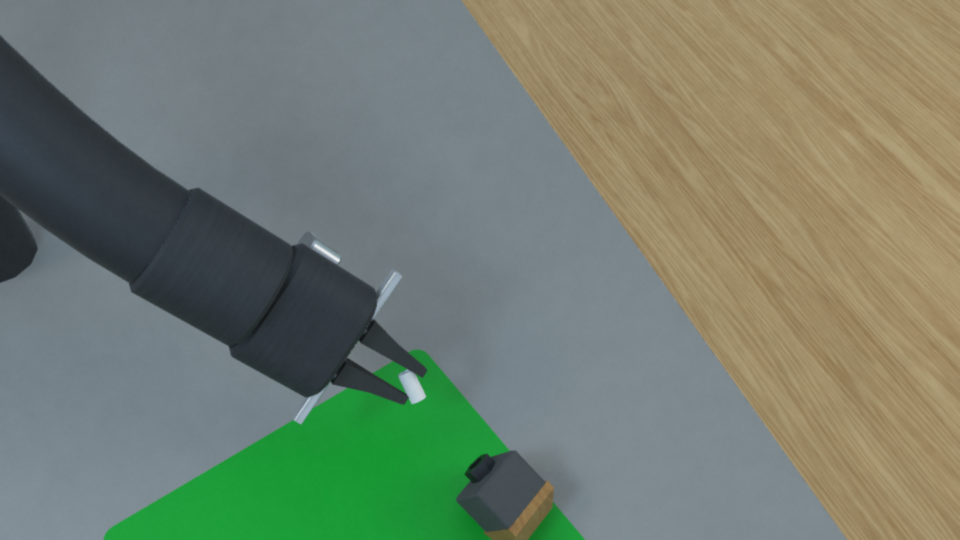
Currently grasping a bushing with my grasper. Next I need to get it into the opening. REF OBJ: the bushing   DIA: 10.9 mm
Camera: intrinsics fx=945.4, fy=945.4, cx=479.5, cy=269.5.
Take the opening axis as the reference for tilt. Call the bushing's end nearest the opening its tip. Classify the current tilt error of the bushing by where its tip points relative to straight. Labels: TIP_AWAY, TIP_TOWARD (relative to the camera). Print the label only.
TIP_AWAY
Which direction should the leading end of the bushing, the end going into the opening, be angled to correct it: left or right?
right
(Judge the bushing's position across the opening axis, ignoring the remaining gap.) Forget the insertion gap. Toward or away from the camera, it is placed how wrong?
Too far away from the camera
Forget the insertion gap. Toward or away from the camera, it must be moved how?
Toward the camera
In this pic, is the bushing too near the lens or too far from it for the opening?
Too far
